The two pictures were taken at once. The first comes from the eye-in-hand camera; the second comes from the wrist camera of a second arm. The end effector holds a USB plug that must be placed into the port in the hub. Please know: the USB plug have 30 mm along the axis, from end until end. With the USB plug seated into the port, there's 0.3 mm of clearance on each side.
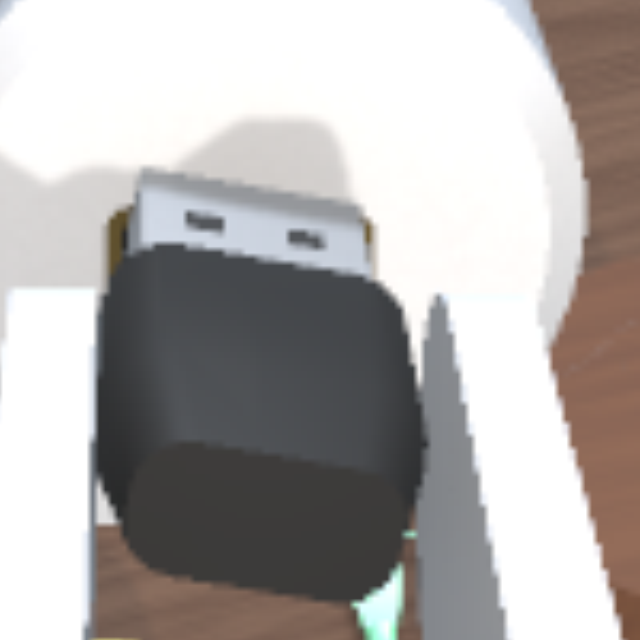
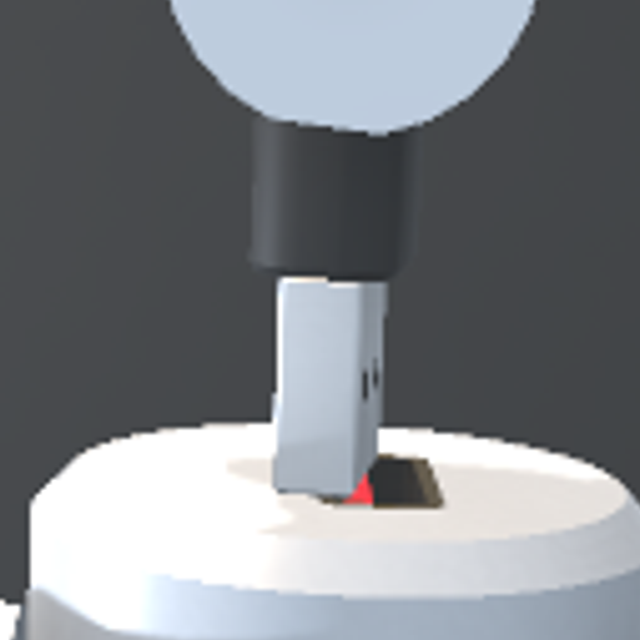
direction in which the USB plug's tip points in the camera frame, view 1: [0.01, -0.30, 0.95]
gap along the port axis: 0.2 mm

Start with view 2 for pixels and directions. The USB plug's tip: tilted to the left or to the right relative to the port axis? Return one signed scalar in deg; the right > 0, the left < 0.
0
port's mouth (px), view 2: (375, 479)
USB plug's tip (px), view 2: (326, 474)

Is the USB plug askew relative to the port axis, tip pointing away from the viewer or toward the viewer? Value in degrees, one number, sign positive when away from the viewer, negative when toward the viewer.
0
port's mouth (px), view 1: (239, 266)
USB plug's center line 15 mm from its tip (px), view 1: (253, 357)
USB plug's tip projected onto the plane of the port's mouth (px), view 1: (243, 220)
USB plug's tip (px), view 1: (243, 221)
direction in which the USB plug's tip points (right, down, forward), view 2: [-0.04, 0.99, 0.12]
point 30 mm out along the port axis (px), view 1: (260, 580)
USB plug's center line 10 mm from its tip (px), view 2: (334, 301)
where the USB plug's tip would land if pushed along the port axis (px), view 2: (326, 477)

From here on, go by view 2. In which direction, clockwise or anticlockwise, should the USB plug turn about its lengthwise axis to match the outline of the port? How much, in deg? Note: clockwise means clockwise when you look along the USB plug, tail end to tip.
anticlockwise, 10°

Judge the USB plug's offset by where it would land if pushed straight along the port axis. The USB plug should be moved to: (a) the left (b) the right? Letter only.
b

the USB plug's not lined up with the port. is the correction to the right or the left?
to the right

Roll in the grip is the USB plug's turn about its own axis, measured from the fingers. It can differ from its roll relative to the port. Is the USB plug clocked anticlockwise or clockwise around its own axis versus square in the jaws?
clockwise

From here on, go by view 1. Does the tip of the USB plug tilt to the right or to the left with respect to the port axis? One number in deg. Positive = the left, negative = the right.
0

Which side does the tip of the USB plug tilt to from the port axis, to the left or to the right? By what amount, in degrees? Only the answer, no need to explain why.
0°
